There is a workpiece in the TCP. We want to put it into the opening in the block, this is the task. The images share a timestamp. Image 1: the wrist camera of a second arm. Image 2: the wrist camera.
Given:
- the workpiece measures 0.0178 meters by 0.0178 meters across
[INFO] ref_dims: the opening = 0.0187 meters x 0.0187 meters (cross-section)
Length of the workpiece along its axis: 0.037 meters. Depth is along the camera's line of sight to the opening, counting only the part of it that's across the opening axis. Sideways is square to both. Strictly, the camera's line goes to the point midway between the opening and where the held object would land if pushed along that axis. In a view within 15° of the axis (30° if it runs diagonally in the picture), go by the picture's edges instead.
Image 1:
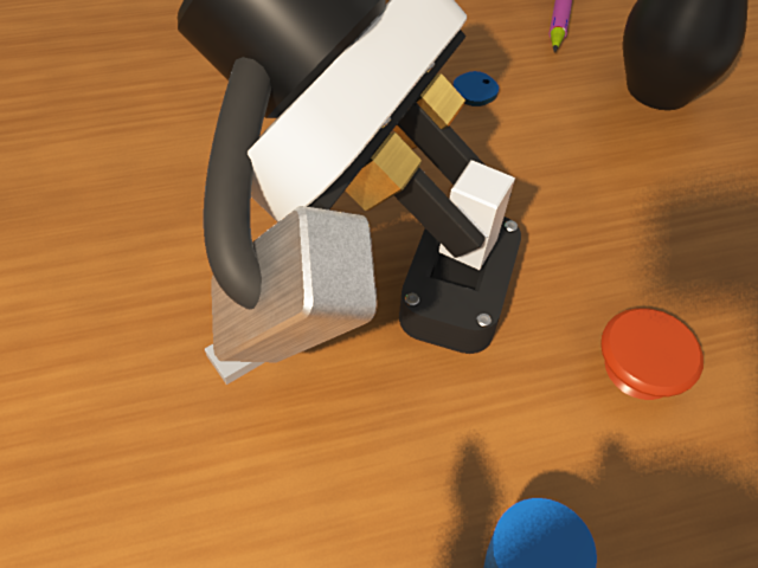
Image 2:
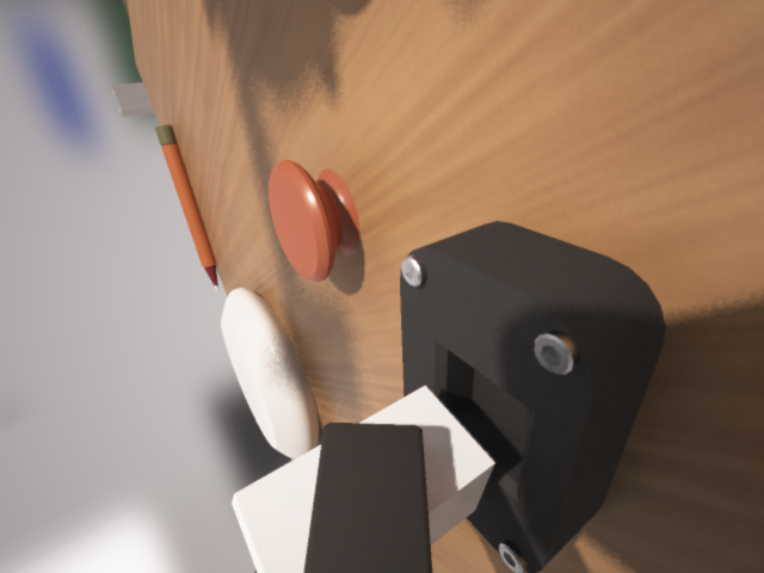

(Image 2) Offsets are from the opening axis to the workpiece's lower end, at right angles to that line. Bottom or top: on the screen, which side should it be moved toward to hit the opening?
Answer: top
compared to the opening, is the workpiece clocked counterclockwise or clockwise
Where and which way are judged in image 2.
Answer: clockwise
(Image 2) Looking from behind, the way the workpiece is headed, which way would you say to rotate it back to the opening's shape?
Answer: Counterclockwise.
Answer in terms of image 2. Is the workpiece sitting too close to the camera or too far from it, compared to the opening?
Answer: Too far
